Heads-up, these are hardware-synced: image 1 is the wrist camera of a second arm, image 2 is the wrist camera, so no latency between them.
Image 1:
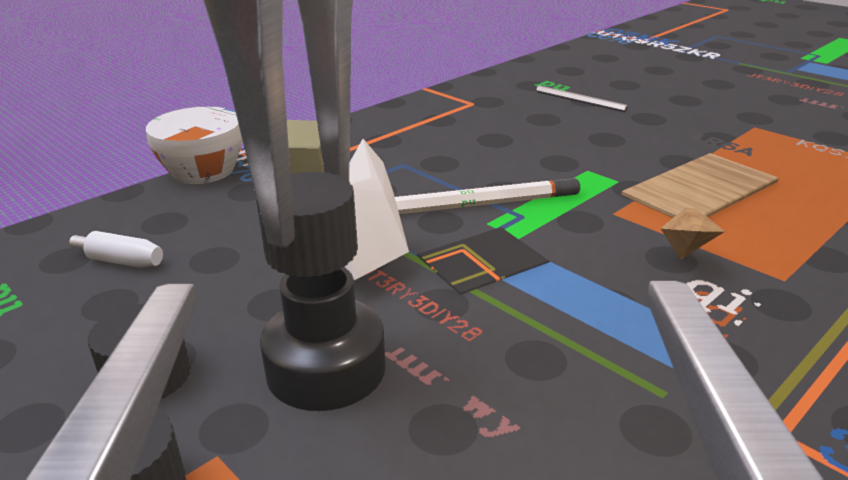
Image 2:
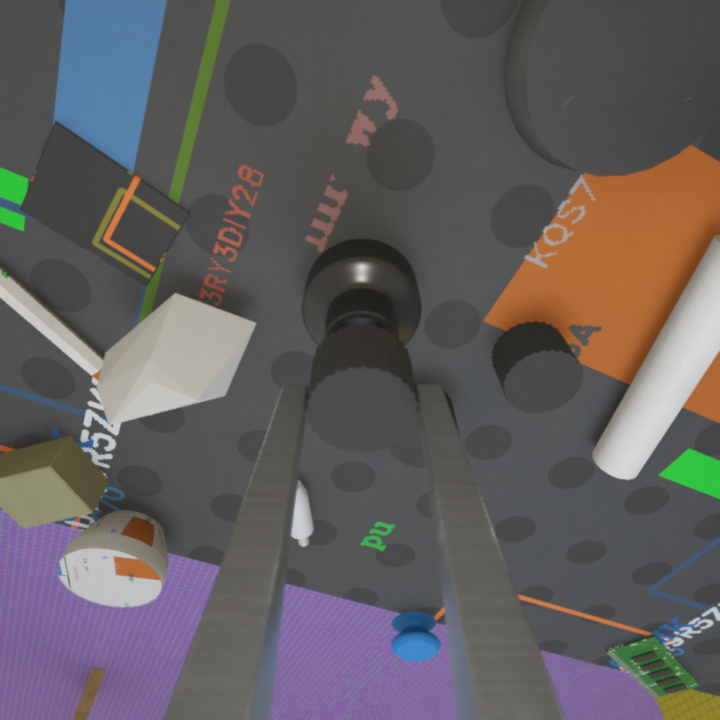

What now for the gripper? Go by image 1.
It's lined up and straight, so push it straight on.
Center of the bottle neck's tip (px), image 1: [316, 280]
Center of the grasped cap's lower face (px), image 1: [311, 251]
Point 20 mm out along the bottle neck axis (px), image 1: [310, 224]
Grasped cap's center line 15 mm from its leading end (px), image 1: [306, 207]
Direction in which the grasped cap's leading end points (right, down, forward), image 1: [0.02, 0.85, 0.53]
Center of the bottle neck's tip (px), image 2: [361, 345]
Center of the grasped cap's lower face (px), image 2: [361, 367]
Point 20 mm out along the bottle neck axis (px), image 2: [361, 385]
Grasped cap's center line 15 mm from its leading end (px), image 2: [362, 400]
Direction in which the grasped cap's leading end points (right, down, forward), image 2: [0.00, -0.56, 0.83]
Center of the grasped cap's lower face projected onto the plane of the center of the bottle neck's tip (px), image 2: [361, 346]
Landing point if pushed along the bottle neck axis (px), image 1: [315, 280]
